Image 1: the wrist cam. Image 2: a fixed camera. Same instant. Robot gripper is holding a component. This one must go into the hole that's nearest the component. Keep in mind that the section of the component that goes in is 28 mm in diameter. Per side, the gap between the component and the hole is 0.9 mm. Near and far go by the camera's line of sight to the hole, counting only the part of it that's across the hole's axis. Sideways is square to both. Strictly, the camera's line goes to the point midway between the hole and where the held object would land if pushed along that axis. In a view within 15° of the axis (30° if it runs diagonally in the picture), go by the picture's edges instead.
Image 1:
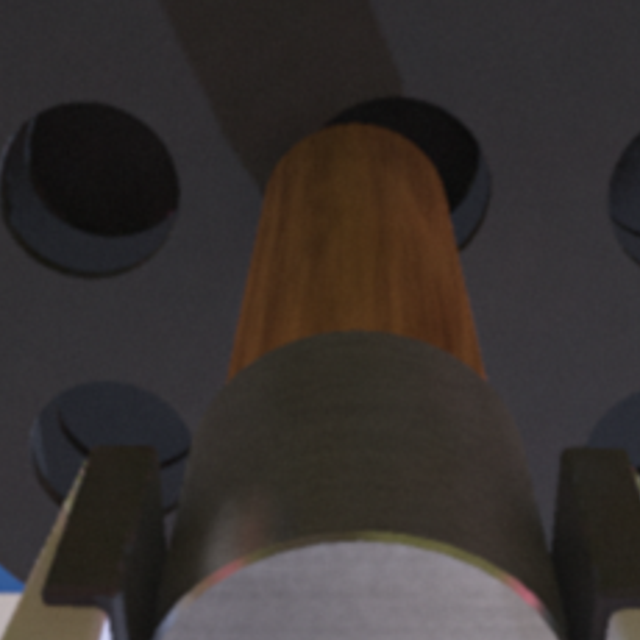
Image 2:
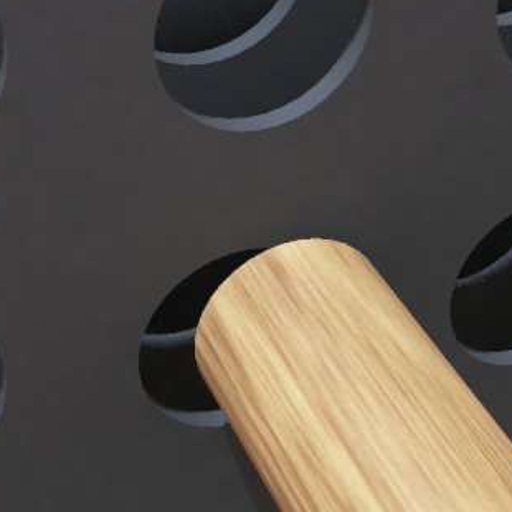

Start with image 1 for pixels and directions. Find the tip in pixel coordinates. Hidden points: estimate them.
(354, 208)

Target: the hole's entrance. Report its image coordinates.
(395, 189)

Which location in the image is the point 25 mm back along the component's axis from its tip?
(355, 263)

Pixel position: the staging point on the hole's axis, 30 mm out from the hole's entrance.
(400, 259)

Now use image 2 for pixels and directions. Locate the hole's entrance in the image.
(239, 339)

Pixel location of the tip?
(283, 315)

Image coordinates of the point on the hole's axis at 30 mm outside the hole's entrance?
(332, 478)

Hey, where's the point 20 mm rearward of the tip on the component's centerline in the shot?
(345, 405)

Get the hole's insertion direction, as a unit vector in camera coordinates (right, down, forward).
[-0.37, -0.47, 0.80]

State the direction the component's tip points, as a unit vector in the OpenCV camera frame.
[-0.36, -0.49, 0.80]

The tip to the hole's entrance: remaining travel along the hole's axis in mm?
0 mm

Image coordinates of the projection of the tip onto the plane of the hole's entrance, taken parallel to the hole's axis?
(282, 314)

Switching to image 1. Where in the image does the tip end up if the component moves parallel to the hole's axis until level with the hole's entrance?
(354, 207)

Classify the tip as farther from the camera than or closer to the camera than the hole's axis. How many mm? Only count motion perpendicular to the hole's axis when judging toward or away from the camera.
3 mm farther

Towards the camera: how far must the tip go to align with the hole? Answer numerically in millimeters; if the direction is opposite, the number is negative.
3

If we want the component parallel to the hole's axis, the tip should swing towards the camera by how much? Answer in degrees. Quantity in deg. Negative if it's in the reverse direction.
1

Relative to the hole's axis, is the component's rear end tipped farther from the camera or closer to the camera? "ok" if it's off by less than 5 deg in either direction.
ok

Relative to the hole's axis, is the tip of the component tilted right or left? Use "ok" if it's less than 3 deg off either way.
ok

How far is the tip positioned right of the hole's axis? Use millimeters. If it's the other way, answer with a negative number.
-6

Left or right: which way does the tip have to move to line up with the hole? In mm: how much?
6 mm right
